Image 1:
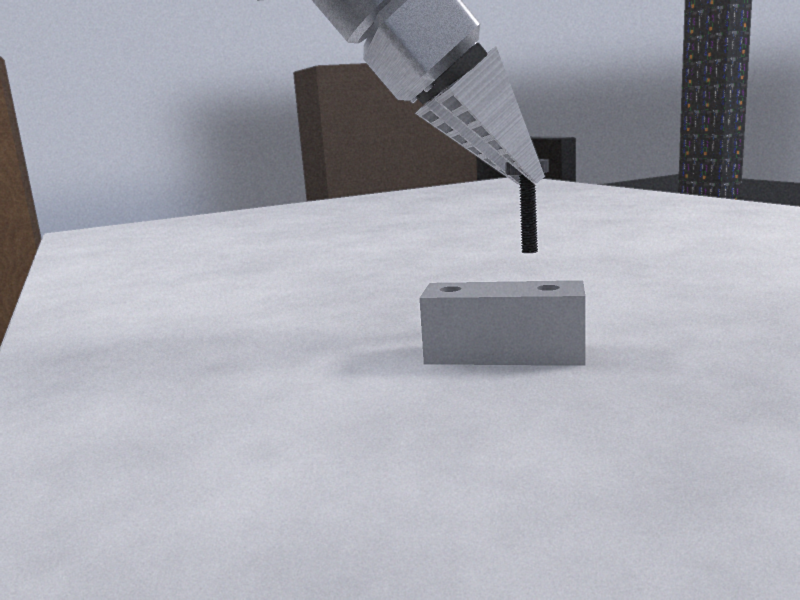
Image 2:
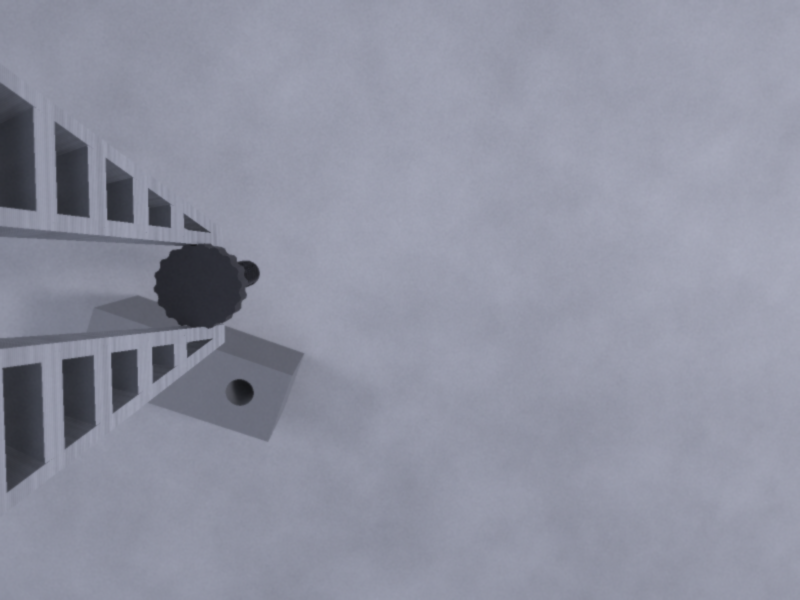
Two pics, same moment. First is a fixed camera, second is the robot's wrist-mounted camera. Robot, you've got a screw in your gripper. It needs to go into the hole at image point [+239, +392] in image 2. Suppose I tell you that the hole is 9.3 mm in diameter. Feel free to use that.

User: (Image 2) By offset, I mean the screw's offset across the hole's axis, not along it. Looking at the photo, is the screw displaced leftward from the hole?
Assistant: No

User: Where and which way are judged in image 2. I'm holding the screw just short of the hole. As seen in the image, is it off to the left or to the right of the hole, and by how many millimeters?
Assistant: To the right, 6 mm

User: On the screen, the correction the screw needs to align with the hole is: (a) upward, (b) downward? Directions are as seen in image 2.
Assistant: (b) downward

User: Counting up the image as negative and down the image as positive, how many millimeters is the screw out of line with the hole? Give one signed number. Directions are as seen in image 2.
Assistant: -40 mm

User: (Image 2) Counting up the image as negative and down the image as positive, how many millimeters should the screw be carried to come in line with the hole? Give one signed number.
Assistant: +40 mm
